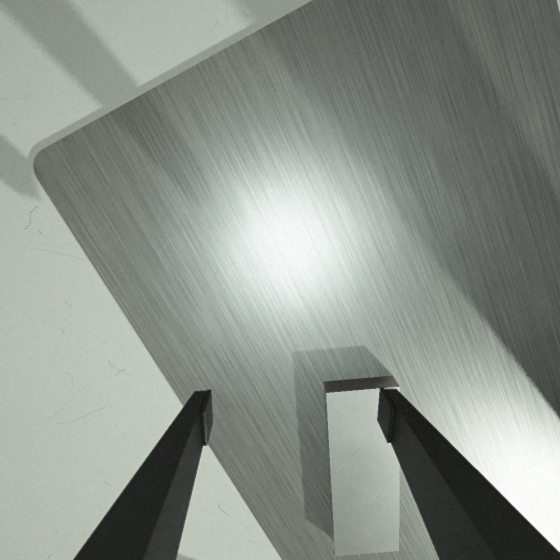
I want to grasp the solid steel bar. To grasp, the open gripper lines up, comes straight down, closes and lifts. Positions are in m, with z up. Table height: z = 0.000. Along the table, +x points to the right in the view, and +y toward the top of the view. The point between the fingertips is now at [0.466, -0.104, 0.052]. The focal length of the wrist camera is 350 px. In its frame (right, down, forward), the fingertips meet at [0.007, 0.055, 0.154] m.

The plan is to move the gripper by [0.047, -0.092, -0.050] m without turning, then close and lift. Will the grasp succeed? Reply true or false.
true
